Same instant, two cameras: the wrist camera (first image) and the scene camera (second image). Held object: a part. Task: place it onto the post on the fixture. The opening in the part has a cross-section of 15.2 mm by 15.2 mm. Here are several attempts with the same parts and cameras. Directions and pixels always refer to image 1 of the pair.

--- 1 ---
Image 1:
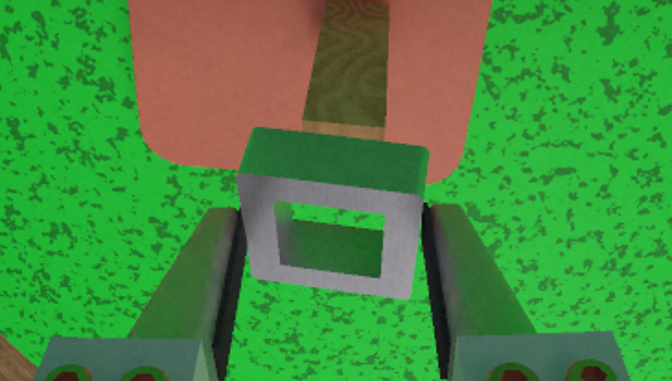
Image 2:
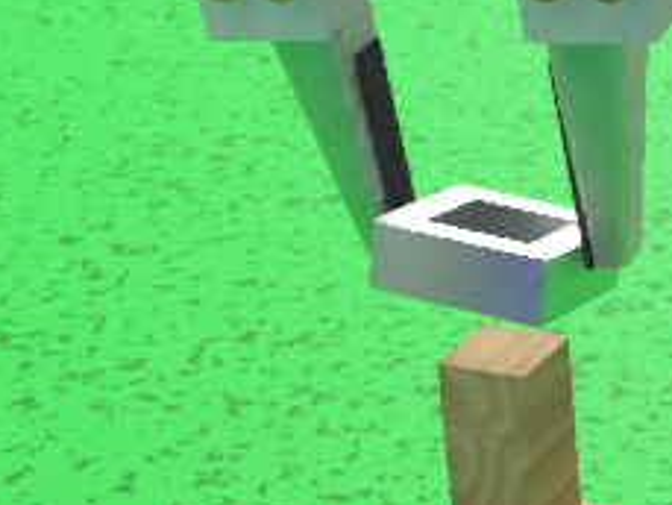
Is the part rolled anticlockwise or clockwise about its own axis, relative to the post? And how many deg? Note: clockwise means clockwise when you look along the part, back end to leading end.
2° anticlockwise
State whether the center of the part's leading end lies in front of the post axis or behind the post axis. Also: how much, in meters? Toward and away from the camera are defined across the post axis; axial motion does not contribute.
0.0000 m
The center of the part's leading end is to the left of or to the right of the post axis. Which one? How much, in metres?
0.0004 m right
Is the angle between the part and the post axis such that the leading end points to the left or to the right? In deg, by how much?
5° right
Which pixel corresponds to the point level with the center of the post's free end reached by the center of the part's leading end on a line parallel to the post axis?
[343, 158]
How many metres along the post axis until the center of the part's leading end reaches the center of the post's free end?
0.0089 m

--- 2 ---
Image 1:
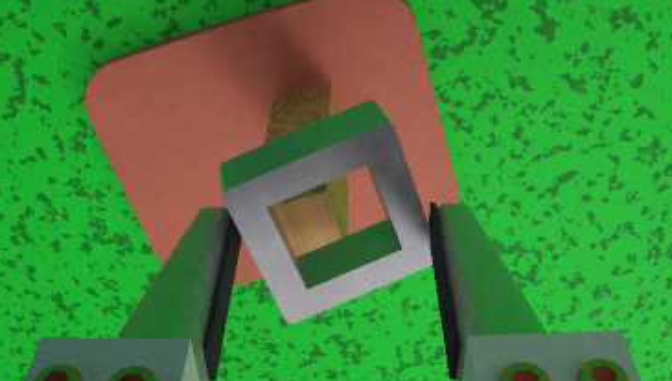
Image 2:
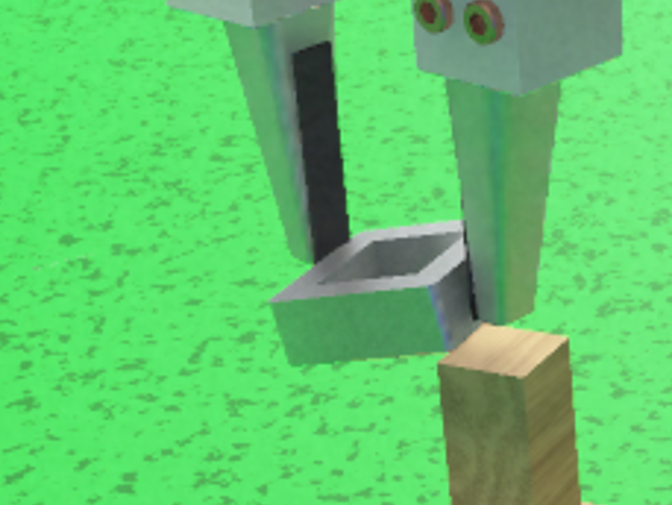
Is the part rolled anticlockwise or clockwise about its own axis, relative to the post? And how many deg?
3° anticlockwise
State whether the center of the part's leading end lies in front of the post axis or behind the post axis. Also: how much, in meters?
0.0113 m in front
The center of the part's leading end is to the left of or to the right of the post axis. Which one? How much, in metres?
0.0036 m right
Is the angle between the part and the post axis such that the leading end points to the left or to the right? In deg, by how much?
12° left
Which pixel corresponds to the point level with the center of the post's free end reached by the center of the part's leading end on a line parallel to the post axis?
[326, 176]
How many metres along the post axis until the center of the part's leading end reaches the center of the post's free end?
0.0070 m

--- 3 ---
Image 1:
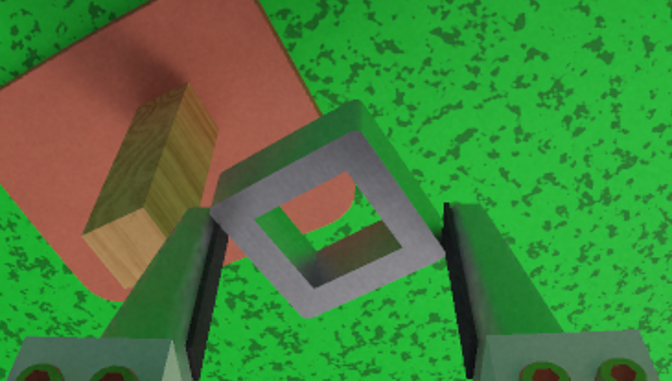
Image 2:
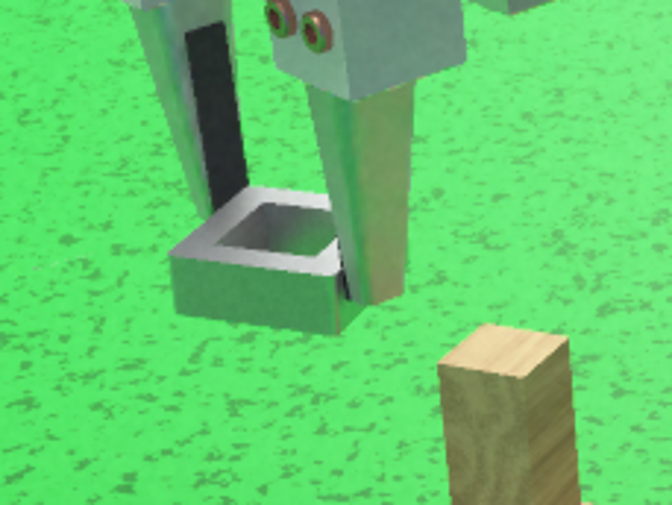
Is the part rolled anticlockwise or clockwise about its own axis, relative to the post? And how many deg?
7° anticlockwise
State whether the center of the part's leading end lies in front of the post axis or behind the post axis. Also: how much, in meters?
0.0191 m in front
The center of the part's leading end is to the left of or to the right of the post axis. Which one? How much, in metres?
0.0291 m right
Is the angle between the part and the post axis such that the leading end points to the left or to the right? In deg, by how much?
2° right
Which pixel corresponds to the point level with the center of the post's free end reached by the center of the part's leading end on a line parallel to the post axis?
[331, 188]
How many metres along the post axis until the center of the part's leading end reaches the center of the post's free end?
0.0021 m

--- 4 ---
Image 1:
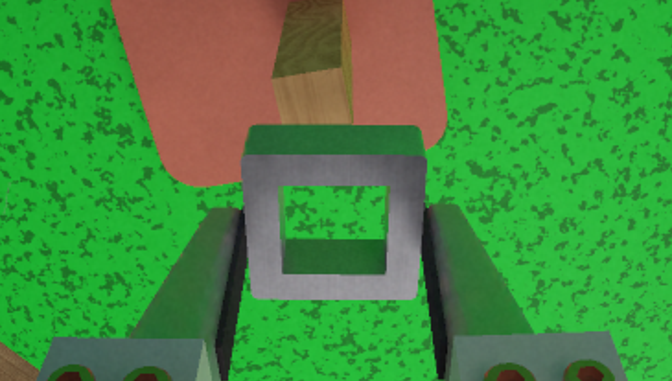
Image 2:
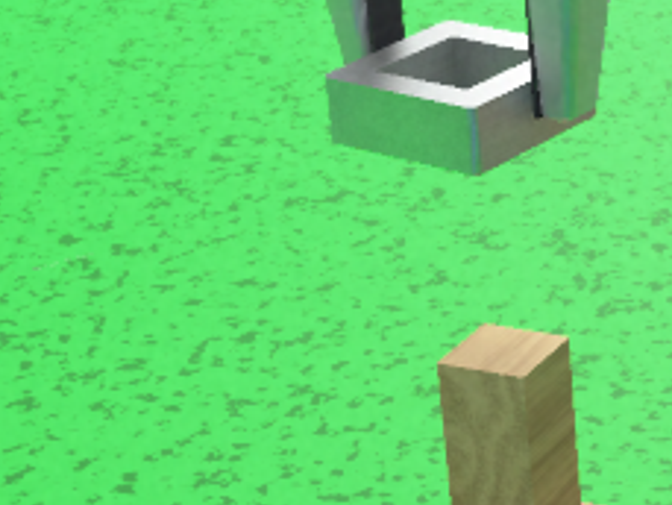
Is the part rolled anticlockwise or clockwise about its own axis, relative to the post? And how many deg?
10° clockwise
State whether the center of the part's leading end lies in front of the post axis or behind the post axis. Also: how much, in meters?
0.0011 m behind
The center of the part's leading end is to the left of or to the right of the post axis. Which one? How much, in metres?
0.0044 m right
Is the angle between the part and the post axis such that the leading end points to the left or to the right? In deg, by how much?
0°
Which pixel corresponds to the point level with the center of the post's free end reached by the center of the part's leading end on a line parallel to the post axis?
[336, 111]
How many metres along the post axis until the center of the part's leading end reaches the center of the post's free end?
0.0297 m

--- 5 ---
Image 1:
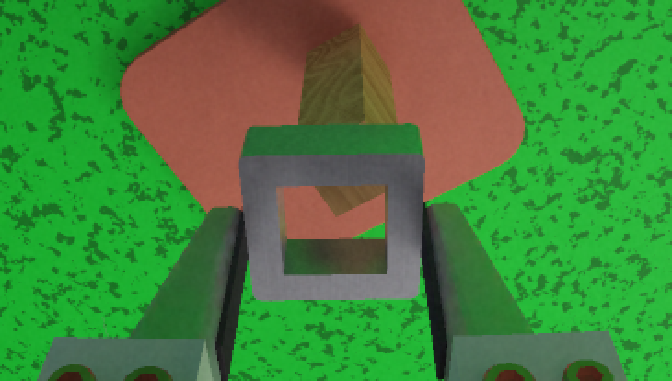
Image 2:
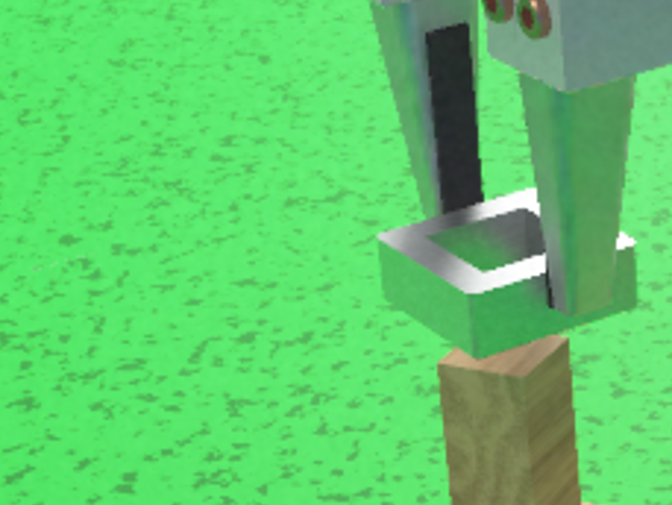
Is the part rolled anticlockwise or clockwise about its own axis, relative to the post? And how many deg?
30° clockwise
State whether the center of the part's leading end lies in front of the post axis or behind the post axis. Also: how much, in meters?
0.0003 m behind
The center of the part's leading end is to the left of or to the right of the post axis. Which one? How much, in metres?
0.0023 m left
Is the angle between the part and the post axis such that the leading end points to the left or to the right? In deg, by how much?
0°
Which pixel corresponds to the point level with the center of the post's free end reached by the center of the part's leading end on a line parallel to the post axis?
[335, 172]
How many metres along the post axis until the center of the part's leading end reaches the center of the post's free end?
0.0075 m
